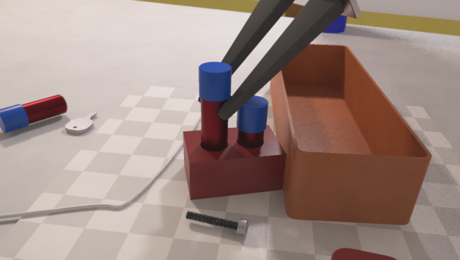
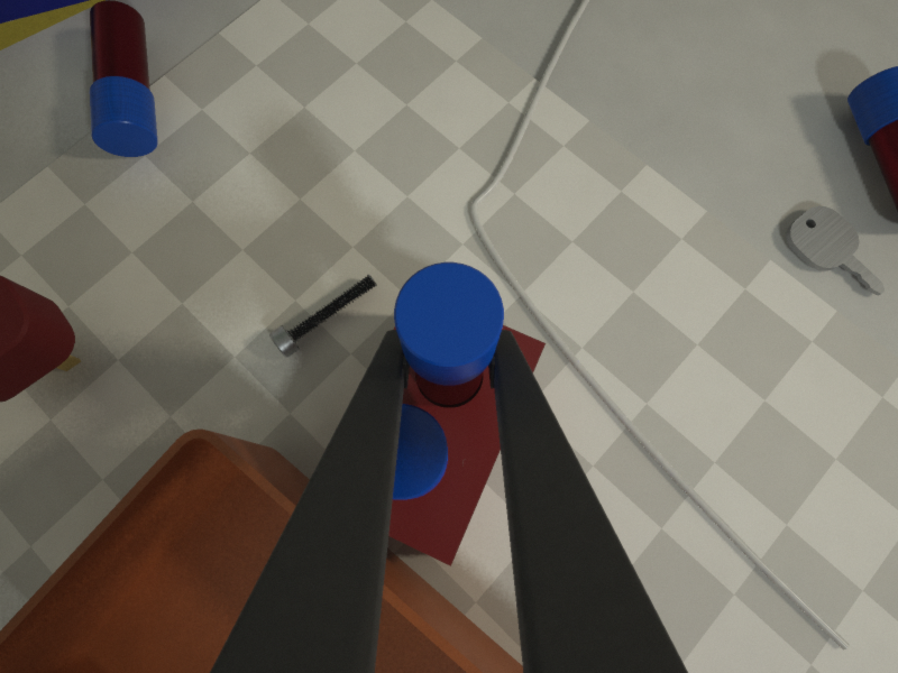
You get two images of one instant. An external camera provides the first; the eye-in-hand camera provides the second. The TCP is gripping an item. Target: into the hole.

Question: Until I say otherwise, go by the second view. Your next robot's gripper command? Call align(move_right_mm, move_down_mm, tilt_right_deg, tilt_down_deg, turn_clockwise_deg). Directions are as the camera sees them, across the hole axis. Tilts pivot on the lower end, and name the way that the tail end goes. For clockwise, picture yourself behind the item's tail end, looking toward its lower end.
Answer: align(0.2, 0.0, 0, 0, 0)
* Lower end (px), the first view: (214, 143)
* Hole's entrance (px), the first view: (214, 144)
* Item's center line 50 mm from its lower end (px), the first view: (214, 84)
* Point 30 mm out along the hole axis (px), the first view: (214, 110)
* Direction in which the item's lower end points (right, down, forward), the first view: [-0.03, 0.87, 0.49]
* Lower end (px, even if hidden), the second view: (448, 373)
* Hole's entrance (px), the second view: (449, 374)
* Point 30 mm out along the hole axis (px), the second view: (449, 351)
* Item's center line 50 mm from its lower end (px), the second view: (448, 330)
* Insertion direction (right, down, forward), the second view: [0.00, 0.27, 0.96]
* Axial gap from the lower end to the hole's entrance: 1.2 mm
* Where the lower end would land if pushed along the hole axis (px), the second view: (448, 373)
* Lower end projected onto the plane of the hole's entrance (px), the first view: (214, 144)
